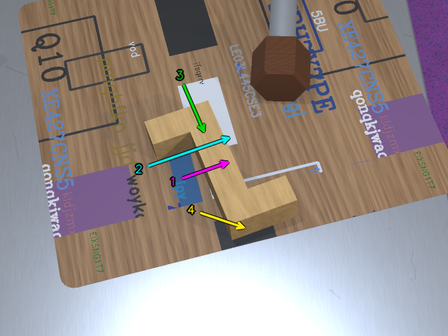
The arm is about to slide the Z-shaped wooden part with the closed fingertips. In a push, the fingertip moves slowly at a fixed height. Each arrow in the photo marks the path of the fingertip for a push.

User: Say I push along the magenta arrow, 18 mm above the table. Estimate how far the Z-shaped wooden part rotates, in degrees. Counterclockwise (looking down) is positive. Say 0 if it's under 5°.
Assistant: 0
